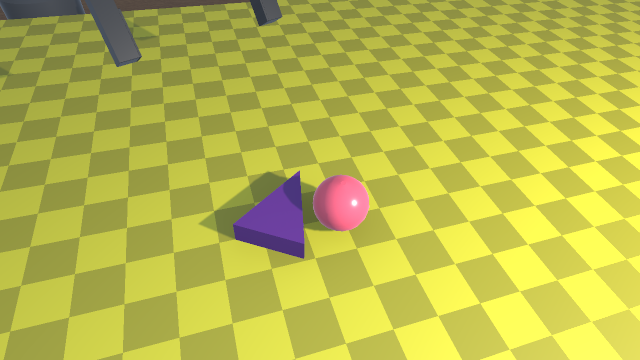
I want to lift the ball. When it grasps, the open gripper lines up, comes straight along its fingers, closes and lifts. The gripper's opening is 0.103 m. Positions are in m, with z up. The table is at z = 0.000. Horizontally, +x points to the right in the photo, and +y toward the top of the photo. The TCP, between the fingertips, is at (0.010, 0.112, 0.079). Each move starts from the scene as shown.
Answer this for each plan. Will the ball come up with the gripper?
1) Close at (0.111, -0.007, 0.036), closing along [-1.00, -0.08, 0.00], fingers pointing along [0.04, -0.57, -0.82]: No.
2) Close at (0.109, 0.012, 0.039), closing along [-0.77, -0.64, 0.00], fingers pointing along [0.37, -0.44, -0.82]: No.
